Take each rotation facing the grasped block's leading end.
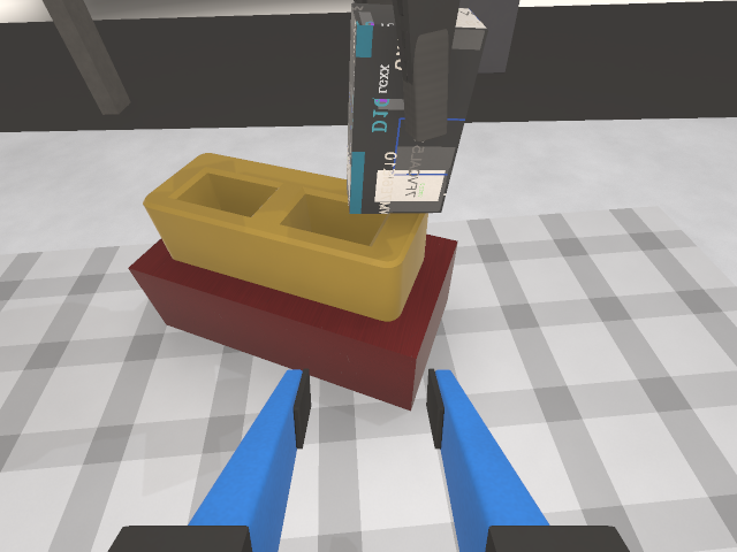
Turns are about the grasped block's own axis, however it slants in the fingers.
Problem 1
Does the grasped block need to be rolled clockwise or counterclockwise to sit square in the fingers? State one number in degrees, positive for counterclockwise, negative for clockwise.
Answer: -14
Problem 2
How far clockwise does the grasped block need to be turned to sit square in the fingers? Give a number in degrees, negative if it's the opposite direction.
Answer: 14
